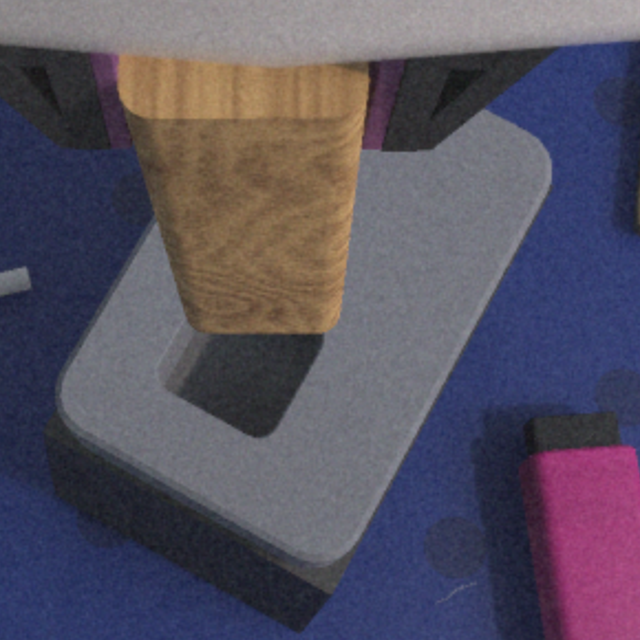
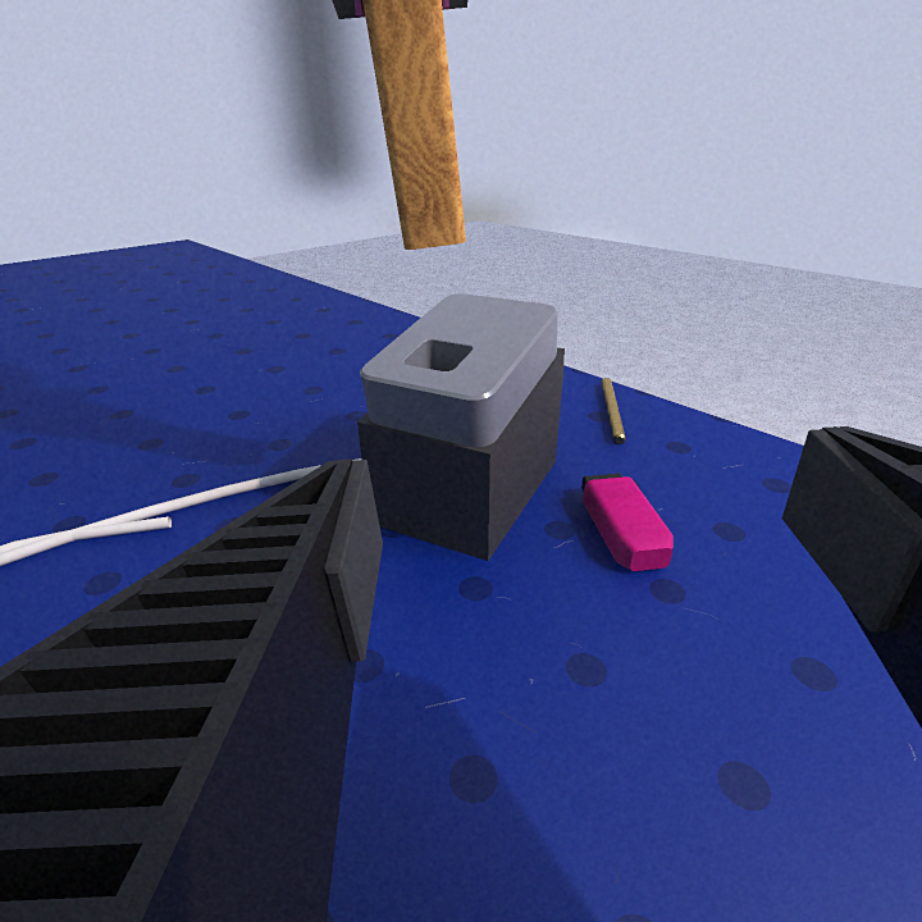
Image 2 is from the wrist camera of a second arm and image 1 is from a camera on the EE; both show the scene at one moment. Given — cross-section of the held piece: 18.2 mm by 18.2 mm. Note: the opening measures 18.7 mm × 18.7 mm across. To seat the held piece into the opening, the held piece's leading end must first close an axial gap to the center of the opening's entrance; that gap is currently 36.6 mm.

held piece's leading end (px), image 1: (262, 258)
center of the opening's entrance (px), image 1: (240, 355)
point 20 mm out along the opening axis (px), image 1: (240, 325)
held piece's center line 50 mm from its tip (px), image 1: (250, 98)
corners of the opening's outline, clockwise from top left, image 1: (215, 268), (330, 330), (265, 444), (149, 380)
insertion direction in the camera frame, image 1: [0.00, 0.21, 0.98]
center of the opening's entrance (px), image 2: (438, 354)
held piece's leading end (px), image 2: (434, 237)
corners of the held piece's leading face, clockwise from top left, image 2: (405, 233), (463, 225), (466, 242), (403, 250)
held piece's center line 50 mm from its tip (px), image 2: (407, 30)
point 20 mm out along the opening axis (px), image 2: (432, 297)
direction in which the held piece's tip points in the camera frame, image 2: [0.11, 0.79, 0.61]
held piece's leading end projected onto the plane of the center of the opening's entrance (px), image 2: (445, 347)
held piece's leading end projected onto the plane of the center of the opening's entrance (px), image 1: (258, 324)
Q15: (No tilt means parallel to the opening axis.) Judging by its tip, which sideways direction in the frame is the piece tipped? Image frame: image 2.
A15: Right
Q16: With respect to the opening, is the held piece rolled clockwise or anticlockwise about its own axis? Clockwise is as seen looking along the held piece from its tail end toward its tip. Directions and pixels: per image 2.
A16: anticlockwise
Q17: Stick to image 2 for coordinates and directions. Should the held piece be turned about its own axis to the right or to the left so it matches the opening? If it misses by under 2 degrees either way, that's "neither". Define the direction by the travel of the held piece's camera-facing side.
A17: left
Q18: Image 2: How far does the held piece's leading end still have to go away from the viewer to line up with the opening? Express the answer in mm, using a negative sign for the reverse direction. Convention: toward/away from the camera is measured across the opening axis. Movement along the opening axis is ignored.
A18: -4.5
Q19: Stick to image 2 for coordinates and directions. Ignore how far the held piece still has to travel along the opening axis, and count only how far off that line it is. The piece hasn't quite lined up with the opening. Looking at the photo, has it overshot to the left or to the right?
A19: It has overshot to the right.
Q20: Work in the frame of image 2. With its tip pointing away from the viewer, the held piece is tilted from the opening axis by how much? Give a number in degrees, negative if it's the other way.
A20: -1
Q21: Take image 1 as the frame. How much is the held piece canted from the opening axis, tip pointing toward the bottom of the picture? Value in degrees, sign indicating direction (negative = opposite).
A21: 1
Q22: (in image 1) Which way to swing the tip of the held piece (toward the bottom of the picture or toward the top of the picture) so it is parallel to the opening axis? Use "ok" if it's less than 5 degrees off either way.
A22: ok
